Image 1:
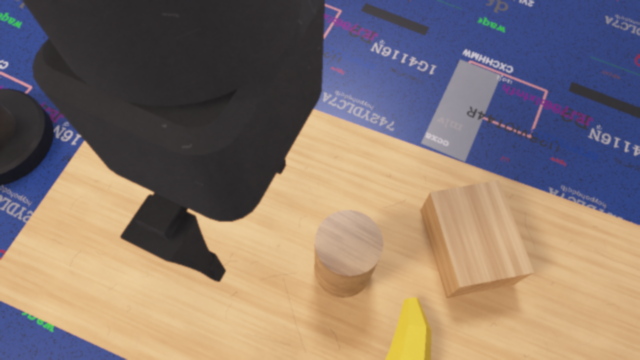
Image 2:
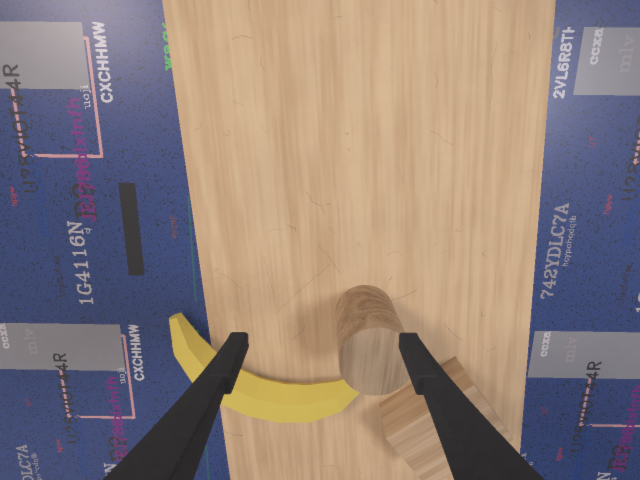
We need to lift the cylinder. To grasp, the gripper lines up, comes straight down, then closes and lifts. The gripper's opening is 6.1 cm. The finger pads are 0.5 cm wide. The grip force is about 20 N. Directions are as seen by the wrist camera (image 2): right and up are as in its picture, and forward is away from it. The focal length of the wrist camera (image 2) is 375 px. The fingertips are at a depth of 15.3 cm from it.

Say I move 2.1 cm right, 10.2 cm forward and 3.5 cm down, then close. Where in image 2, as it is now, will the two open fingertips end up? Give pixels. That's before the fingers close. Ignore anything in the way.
(308, 351) and (398, 351)

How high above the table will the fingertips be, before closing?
4.6 cm

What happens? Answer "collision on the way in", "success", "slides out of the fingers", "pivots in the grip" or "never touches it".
collision on the way in

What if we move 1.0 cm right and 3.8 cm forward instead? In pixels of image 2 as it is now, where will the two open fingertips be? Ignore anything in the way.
(281, 320) and (402, 320)

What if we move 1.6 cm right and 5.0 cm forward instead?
(296, 315) and (409, 315)

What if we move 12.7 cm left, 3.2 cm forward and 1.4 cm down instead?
(3, 350) and (126, 350)

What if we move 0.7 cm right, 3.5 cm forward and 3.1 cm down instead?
(275, 382) and (396, 383)
